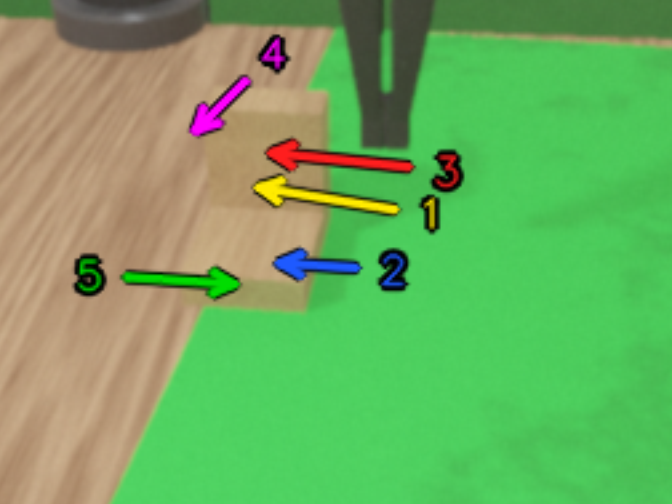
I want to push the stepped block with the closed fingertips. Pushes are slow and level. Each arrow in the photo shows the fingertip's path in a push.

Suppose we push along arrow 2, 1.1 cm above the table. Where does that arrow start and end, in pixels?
From (356, 267) to (280, 263)

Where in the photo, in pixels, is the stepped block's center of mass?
(264, 197)

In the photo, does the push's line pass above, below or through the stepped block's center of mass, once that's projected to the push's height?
Below it

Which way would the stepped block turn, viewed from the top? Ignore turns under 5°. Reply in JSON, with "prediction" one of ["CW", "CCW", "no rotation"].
{"prediction": "CW"}
